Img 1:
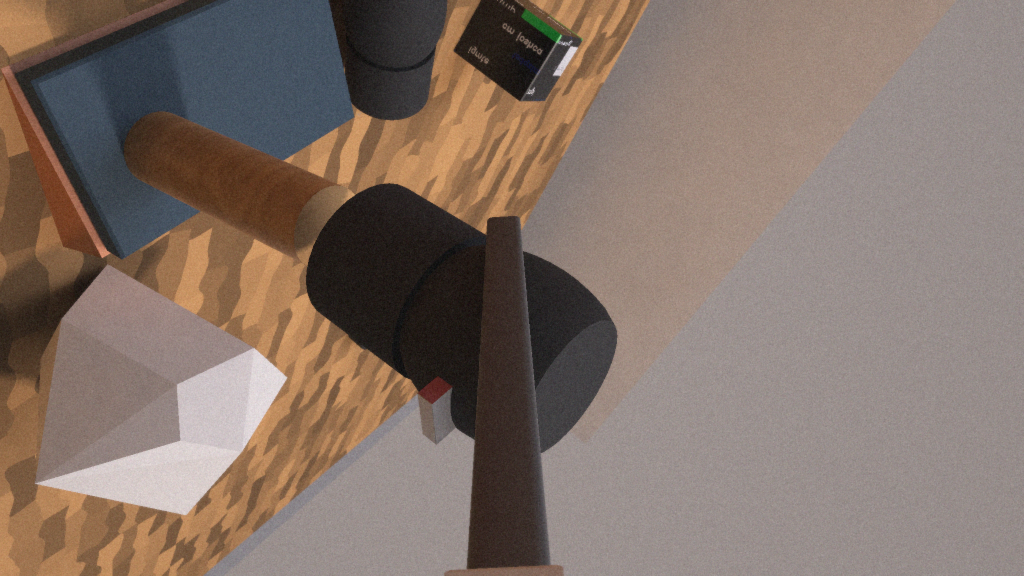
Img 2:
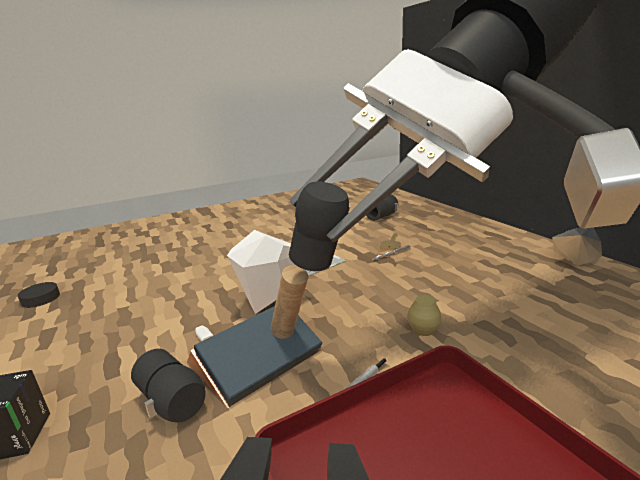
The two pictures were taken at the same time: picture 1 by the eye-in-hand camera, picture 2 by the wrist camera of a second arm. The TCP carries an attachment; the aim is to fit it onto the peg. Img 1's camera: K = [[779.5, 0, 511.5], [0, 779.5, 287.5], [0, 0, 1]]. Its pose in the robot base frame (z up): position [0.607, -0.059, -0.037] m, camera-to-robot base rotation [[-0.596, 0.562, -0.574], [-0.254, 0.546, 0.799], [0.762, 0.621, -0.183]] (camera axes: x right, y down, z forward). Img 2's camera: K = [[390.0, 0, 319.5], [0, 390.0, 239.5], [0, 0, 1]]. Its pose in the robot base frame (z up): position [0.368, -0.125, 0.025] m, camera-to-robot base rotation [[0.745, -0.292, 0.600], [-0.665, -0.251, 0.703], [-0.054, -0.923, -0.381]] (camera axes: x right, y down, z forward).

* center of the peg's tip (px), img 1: (328, 227)
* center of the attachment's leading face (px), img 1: (367, 252)
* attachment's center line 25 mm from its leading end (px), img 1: (452, 310)
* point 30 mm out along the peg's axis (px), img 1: (426, 273)
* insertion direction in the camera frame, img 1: [-0.80, -0.36, 0.48]
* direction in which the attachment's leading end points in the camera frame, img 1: [-0.75, -0.47, 0.46]
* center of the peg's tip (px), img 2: (295, 274)
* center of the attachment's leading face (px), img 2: (310, 257)
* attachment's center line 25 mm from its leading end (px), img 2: (317, 228)
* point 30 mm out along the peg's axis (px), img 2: (302, 245)
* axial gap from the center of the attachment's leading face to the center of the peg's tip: 19.4 mm
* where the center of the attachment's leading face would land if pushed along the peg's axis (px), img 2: (305, 276)
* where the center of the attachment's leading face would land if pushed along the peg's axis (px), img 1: (304, 223)
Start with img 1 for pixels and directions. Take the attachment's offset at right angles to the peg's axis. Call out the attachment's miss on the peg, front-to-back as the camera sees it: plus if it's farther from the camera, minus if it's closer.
-7.5 mm
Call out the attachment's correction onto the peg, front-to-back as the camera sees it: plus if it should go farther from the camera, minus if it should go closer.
+7.5 mm
